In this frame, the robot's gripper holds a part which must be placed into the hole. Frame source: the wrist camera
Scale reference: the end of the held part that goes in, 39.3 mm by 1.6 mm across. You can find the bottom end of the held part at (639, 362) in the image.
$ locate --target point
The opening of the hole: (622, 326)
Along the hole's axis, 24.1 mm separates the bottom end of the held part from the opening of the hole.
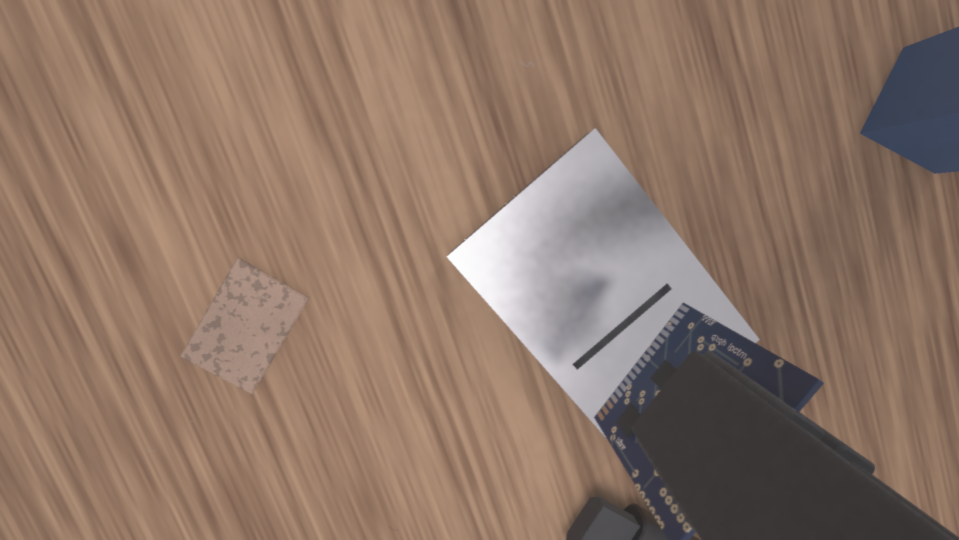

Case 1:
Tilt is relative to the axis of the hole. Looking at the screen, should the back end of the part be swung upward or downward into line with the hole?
upward
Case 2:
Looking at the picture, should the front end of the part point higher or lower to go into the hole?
lower
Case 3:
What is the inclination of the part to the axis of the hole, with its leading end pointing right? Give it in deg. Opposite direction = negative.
-1
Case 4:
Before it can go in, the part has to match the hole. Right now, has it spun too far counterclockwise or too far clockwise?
counterclockwise
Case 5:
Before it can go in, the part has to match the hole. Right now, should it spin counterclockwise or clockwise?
clockwise
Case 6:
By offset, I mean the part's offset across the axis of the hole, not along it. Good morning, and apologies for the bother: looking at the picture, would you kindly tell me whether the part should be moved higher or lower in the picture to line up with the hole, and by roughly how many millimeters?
Higher, by 4 mm
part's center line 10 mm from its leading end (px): (657, 379)
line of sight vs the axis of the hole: 26°
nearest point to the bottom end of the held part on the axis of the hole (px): (657, 348)
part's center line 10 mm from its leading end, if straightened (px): (656, 375)
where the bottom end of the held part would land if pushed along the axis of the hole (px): (607, 338)
